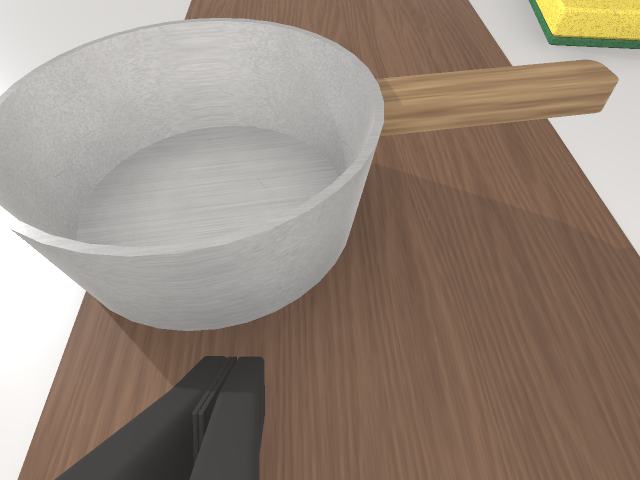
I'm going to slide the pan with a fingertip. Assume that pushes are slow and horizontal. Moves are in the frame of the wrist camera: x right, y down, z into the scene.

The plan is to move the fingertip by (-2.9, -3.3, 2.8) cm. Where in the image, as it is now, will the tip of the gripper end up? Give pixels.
(175, 281)

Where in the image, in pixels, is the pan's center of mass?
(220, 174)

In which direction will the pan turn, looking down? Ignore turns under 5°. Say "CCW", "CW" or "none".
CW

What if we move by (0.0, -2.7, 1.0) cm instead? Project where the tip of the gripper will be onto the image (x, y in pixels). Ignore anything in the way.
(239, 303)
